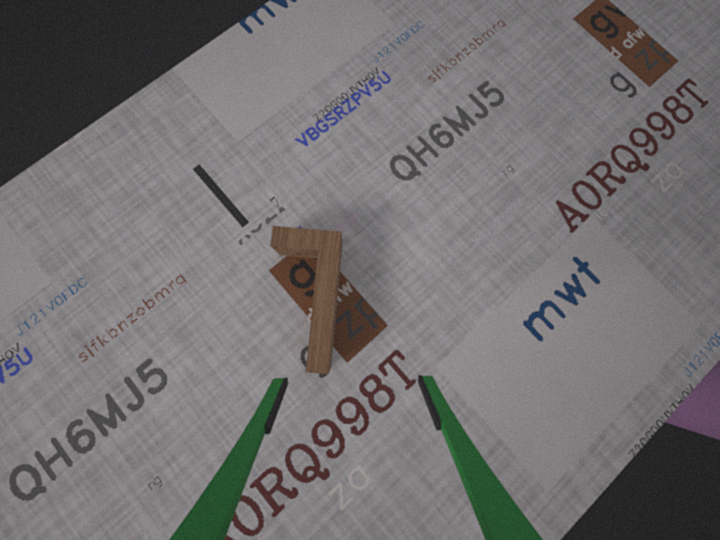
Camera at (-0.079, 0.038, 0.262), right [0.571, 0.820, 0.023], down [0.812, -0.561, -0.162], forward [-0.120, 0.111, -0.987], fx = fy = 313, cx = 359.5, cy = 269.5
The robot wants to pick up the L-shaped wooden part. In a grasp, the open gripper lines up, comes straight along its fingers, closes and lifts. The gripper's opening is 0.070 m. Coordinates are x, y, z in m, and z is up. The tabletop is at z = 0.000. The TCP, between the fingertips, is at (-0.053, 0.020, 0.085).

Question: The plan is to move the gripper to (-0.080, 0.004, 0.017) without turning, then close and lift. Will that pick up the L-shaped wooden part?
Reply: Yes.

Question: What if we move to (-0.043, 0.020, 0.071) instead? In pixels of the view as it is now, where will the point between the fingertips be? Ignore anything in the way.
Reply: (363, 390)

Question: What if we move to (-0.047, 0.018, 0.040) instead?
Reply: (356, 377)
